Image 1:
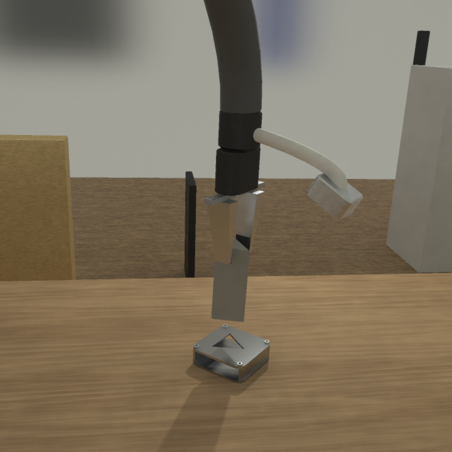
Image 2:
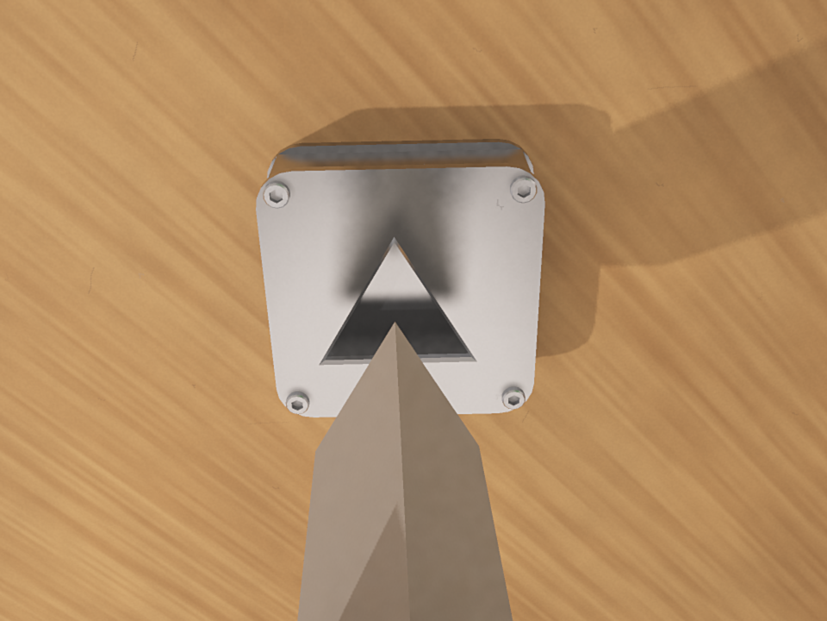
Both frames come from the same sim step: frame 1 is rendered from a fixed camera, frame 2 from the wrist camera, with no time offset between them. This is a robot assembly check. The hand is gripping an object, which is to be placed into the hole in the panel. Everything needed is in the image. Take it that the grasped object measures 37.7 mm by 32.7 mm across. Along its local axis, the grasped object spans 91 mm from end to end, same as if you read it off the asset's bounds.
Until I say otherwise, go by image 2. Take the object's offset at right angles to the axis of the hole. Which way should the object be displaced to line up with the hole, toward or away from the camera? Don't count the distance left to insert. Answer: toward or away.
toward
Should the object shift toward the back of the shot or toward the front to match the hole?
Toward the front
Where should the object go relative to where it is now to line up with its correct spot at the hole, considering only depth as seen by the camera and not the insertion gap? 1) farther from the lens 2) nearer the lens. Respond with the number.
2
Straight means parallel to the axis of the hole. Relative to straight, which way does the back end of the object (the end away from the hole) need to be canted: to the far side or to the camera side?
Far side
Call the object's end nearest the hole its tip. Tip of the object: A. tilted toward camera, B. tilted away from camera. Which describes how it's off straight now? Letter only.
B
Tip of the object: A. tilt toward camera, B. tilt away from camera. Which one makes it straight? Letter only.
A
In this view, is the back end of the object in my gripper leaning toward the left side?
No
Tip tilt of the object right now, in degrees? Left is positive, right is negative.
+2°
